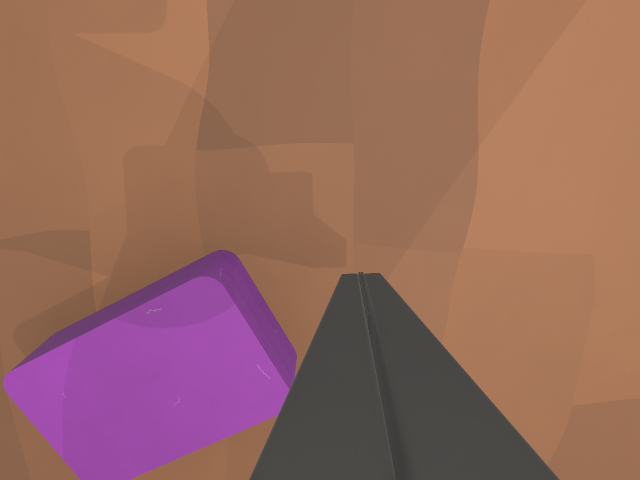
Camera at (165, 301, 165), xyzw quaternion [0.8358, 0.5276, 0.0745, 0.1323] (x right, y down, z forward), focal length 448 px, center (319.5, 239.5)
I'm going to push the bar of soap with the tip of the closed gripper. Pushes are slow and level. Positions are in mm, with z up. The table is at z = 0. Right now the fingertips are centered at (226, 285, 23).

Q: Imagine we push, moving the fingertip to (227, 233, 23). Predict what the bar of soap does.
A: It slides along with almost no turn.
